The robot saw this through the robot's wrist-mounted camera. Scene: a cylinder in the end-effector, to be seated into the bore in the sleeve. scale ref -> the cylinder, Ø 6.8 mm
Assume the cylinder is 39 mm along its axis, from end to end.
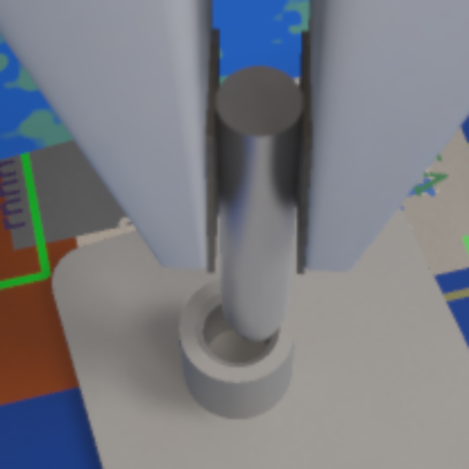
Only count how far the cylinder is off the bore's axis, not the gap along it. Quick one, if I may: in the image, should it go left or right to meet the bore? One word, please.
left
